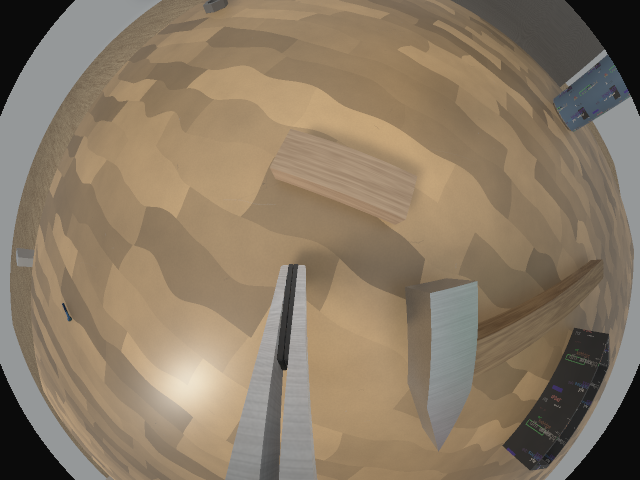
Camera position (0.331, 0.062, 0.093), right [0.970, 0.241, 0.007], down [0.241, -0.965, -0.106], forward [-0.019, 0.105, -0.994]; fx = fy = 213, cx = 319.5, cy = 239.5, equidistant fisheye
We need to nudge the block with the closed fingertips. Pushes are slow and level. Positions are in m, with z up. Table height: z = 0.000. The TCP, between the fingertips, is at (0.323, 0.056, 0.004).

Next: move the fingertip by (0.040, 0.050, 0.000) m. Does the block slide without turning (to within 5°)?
No.

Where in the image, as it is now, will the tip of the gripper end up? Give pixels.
(405, 185)

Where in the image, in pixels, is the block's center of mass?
(344, 175)

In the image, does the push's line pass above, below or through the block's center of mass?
Below it

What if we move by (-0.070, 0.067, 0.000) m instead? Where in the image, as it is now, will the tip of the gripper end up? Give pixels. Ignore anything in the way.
(210, 119)
